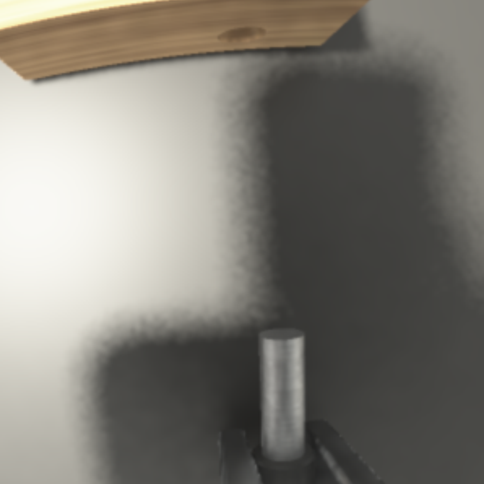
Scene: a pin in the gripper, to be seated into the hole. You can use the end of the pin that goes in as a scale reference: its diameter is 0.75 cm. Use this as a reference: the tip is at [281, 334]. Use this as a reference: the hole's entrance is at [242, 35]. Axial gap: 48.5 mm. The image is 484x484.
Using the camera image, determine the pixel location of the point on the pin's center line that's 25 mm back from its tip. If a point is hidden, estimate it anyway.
[283, 469]
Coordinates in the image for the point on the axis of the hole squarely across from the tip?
[279, 333]
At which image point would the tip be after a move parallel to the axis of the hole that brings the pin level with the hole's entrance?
[244, 33]
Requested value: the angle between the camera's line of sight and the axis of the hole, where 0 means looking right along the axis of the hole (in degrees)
72 degrees
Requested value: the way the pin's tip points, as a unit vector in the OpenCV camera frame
[-0.07, -0.98, -0.20]
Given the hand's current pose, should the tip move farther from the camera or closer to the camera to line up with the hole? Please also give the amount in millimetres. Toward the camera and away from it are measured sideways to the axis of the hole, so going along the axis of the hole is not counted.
Farther, 0.7 mm
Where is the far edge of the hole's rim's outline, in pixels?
[243, 41]
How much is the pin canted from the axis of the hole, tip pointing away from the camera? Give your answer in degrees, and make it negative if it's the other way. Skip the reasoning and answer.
2
